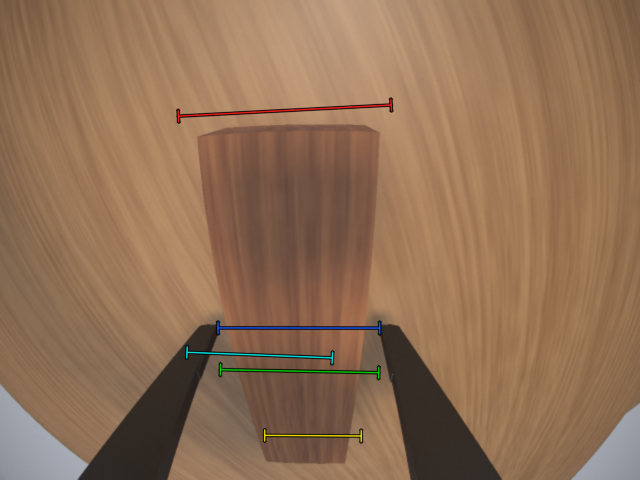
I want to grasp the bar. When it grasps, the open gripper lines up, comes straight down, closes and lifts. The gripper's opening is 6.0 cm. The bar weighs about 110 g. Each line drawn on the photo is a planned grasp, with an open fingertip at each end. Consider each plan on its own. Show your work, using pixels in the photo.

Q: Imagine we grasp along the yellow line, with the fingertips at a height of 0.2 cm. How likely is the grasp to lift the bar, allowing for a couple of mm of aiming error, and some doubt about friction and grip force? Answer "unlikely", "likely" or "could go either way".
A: Open fingertips: [264, 435] and [361, 435]
Way in: clear.
Between the pads: nothing. They close 0.7 cm to the side of it.
Answer: unlikely

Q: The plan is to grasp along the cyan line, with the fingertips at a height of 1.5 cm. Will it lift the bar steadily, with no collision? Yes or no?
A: Open fingertips: [187, 352] and [332, 357]
Way in: a finger hits the bar at [334, 375].
Answer: No
